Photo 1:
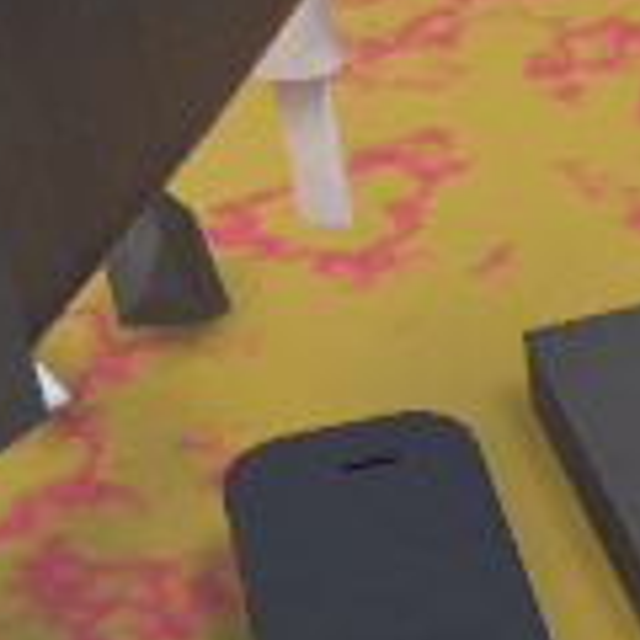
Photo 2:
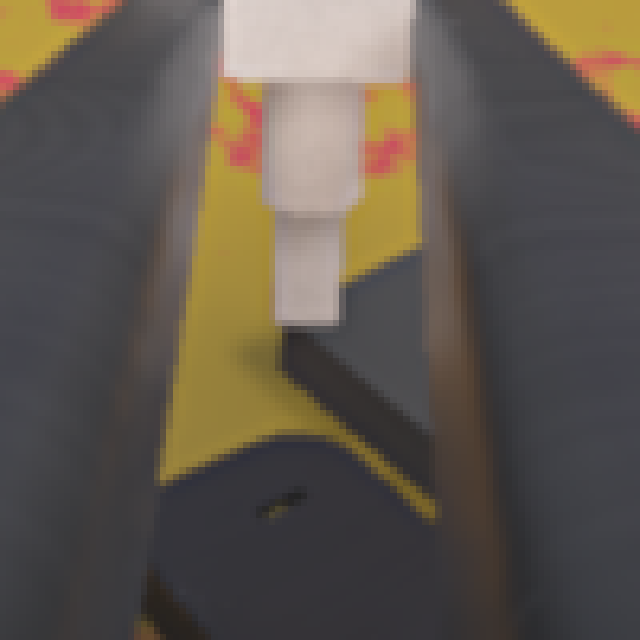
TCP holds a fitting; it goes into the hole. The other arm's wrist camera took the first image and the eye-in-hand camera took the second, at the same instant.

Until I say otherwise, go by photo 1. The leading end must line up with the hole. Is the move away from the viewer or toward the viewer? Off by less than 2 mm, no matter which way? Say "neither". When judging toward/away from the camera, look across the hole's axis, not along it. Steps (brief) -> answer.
Photo 1: leading end at x=327, y=221, hole at x=371, y=463
Photo 2: leading end at x=305, y=320, hole at x=281, y=503
Let g be the gap along the axis, d the offset away from photo 1's camera, and s the offset to the right in photo 1
s ≈ 0.0 mm
In photo 1 it looks 24.1 mm out along the axis: 0.85 g + 0.53 d = 24.1
In photo 2 it looks -0.8 mm across the axis (right is positive): -0.65 d + 0.76 s = -0.8
Solving: g = 27.6 mm, d = 1.2 mm
Answer: neither
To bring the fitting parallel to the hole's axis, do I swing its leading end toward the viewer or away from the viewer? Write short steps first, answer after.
If it were straight, the fitting would be seen about 64° from end-on
It's seen about 71° from end-on
Its tail end leans 71 - 64 = 7° away from the viewer, so its leading end points toward the viewer
Answer: away
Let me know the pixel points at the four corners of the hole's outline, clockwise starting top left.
x=341, y=465, x=398, y=453, x=400, y=460, x=343, y=472
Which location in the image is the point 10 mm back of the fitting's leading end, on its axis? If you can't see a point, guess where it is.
x=307, y=120
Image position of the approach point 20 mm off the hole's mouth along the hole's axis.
x=340, y=295
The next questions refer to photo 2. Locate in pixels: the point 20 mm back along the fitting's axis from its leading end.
x=312, y=149
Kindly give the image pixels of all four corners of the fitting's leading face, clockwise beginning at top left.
x=273, y=315, x=337, y=317, x=337, y=324, x=272, y=322
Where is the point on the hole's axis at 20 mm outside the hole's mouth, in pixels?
x=302, y=380
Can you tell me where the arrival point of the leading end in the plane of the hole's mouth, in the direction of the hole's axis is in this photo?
x=275, y=496
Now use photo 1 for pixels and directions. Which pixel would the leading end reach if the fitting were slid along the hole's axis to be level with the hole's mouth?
x=370, y=457
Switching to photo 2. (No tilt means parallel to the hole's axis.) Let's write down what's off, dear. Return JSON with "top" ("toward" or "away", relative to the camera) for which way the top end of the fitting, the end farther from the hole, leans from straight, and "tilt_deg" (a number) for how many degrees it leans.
{"top": "away", "tilt_deg": 5}
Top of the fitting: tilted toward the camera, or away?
Away
